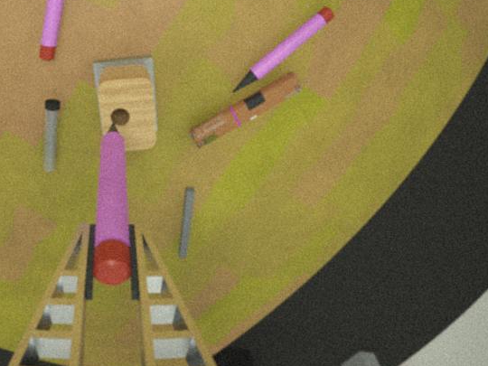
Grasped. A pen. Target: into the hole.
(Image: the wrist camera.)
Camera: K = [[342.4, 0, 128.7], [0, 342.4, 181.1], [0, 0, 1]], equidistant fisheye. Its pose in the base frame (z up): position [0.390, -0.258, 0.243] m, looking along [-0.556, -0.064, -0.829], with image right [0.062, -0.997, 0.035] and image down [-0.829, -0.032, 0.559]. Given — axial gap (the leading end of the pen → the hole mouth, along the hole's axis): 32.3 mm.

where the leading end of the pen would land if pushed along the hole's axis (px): (113, 102)
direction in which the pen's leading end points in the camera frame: [-0.04, -0.56, 0.83]
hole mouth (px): (120, 117)
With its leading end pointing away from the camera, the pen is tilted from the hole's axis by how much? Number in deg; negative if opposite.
0
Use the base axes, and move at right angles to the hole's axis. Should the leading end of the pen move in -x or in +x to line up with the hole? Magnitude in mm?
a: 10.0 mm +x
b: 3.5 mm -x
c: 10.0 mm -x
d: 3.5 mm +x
c
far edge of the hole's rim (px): (120, 125)
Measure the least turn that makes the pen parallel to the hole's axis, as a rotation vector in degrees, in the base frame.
[0, 0, 0]
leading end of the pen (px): (113, 123)
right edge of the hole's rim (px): (129, 117)
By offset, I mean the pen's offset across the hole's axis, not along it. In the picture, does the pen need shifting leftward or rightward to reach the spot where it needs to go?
It needs shifting rightward.
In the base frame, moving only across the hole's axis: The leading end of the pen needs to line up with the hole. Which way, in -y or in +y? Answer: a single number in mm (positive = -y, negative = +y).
4.6
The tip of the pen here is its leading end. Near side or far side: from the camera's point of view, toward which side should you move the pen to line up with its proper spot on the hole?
Far side
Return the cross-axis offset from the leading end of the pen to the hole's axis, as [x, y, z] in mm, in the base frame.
[-10.0, -4.6, 0.0]
